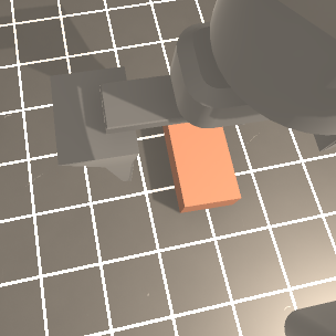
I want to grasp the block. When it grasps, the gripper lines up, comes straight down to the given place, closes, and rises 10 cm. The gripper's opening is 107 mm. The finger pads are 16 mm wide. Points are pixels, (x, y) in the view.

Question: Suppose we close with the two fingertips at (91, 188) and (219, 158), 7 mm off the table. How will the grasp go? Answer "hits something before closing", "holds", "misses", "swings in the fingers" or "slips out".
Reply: hits something before closing
